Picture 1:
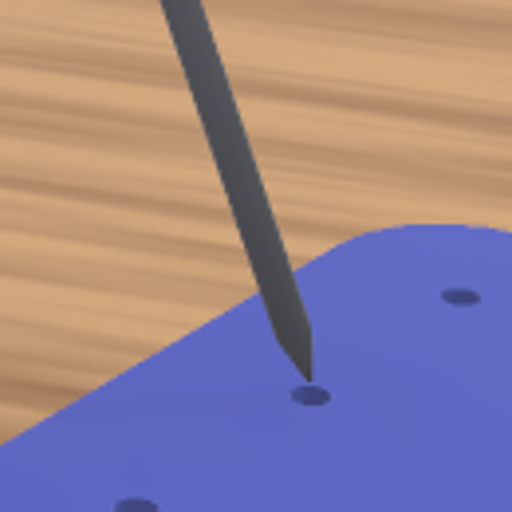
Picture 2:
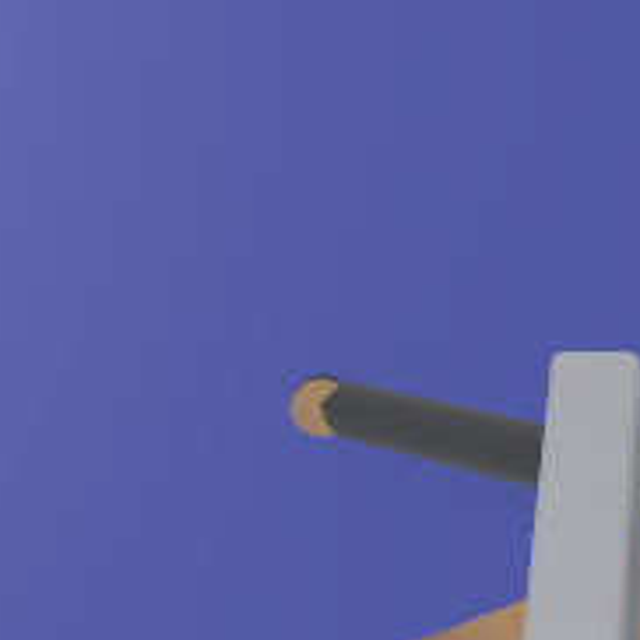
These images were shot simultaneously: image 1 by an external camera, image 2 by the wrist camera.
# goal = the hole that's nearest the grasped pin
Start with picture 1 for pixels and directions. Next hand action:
Swing the grasped pin's back end 20.1 degrees right and 4.4 degrees farther from the camera, pivoting on its bottom. Then guide it straight in.
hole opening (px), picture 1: (310, 395)
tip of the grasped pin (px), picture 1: (309, 381)
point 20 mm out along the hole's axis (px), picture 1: (330, 129)
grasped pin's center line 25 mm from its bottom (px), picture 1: (202, 66)
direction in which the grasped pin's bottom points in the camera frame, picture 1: [0.33, 0.84, 0.43]
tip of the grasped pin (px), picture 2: (323, 404)
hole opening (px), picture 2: (321, 405)
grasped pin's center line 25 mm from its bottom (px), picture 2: (522, 452)
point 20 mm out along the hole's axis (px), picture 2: (327, 362)
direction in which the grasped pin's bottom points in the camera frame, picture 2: [-0.43, -0.06, 0.90]
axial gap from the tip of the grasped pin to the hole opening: 1.1 mm
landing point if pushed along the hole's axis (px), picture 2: (323, 406)
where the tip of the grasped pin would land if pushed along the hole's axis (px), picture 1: (308, 395)
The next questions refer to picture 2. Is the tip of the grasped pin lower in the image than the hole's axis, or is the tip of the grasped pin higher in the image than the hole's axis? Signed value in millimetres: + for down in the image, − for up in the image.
+0.1
